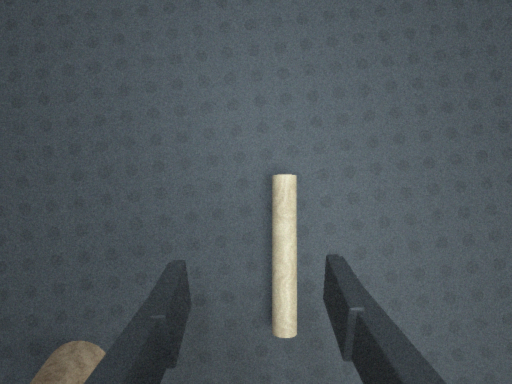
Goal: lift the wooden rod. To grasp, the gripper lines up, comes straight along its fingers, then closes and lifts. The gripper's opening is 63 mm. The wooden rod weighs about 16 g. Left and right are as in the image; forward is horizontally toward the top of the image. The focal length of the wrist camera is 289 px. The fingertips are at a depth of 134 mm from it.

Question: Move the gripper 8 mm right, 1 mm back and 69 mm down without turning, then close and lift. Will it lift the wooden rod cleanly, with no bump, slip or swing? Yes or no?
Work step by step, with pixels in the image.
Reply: Open fingertips: (222, 258) and (311, 255)
Their height above the table: 11 mm
Way in: clear.
The fingers overlap it by 12 mm from their tips.
Width at the pads: 18 mm
Once gripped, the pads press on it about 10° from head-on.
Weight: about 16 g
Center of mass: (284, 253)
The pads can hold that.
Answer: Yes

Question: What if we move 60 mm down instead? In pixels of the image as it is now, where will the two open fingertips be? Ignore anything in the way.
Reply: (208, 259) and (302, 256)

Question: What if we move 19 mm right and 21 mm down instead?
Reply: (233, 272) and (349, 268)

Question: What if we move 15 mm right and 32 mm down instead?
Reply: (228, 268) and (337, 264)

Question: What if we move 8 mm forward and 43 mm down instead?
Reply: (204, 251) and (307, 247)

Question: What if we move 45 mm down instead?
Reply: (205, 264) and (306, 260)

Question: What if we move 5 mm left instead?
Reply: (177, 282) and (313, 277)

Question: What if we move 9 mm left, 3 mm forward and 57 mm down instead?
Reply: (195, 255) and (290, 251)

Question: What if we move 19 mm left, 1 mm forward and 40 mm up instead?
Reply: (101, 311) and (295, 303)
